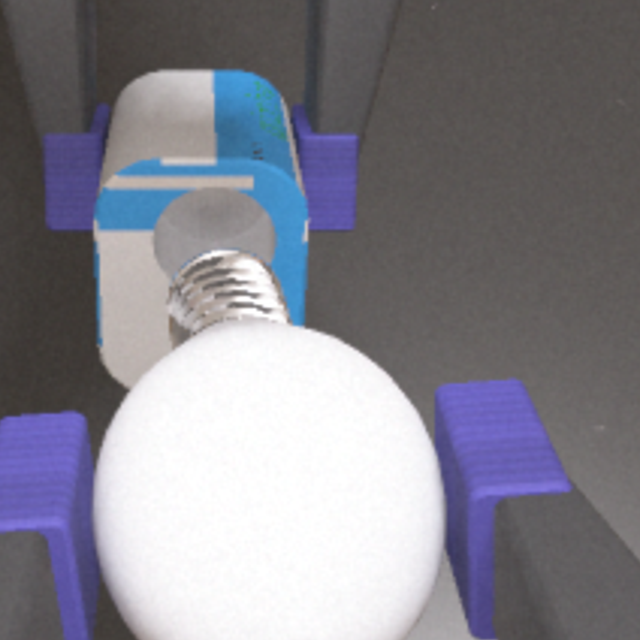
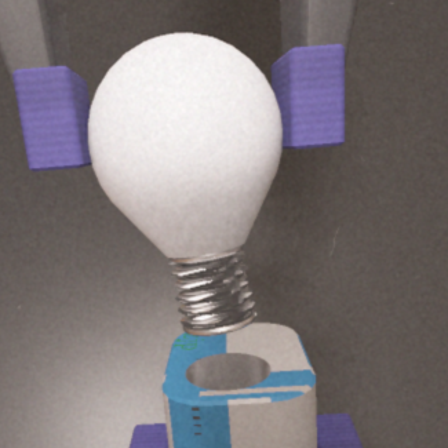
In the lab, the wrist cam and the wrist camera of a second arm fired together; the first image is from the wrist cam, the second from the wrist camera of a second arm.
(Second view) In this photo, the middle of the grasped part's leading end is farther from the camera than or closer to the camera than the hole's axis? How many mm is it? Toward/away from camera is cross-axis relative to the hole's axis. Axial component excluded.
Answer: Farther, 2.6 mm

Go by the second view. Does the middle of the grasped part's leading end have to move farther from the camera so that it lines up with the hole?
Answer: No

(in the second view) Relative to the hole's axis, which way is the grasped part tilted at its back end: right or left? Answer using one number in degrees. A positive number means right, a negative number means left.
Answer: -6

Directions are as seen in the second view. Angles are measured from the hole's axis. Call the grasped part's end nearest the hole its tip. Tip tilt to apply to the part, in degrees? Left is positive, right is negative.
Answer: +6°

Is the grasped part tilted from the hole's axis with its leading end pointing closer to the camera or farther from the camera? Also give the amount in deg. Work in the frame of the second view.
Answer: Closer, 3°

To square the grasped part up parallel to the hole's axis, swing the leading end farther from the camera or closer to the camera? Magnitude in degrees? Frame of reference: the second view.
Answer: Farther, 3°
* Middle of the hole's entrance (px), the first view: (214, 242)
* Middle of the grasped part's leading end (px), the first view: (223, 294)
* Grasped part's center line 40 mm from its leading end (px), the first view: (281, 569)
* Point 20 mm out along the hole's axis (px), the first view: (217, 334)
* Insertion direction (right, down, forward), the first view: [0.00, -0.36, 0.93]
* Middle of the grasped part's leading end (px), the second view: (219, 323)
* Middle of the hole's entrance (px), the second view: (227, 370)
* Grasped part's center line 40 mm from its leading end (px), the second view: (177, 94)
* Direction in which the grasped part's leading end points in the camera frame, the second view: [0.18, 0.96, 0.21]
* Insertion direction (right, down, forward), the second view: [0.08, 0.96, 0.26]
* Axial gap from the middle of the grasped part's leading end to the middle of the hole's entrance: 8.1 mm
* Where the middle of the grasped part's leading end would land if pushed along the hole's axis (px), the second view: (222, 364)
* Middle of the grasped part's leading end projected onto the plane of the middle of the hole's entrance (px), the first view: (222, 259)

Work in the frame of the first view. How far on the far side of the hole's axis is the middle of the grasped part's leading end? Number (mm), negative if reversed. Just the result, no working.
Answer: +2.6

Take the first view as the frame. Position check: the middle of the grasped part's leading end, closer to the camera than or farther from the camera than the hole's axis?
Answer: Farther
